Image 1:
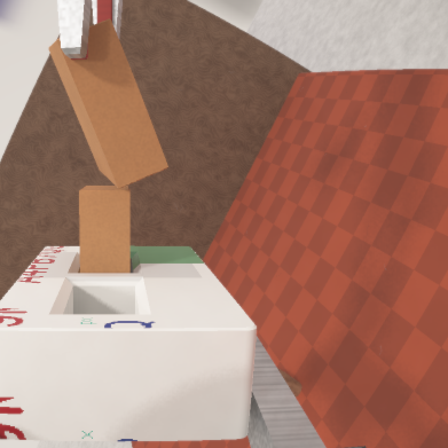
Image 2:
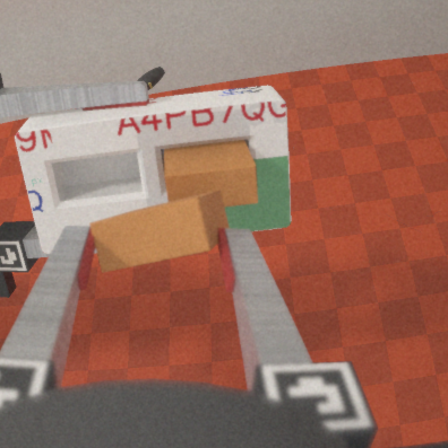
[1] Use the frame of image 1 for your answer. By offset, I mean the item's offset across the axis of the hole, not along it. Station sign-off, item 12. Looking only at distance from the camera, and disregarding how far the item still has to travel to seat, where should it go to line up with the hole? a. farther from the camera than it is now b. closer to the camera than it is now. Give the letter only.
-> b

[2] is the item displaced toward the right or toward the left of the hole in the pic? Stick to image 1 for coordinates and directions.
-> toward the right

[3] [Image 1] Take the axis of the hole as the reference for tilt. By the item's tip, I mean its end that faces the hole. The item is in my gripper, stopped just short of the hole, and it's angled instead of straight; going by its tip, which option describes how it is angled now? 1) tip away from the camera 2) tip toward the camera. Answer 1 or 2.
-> 1

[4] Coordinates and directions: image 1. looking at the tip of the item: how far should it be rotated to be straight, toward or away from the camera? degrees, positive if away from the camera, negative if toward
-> -12°

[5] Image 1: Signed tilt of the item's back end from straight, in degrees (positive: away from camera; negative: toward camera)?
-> -12°

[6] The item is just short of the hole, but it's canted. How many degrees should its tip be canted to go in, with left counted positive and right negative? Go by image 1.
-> +21°

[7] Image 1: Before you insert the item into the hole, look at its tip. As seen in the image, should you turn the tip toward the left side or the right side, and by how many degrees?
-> The left side, 21 degrees

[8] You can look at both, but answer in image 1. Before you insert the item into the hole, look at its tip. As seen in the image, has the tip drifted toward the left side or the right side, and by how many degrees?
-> The right side, 21 degrees
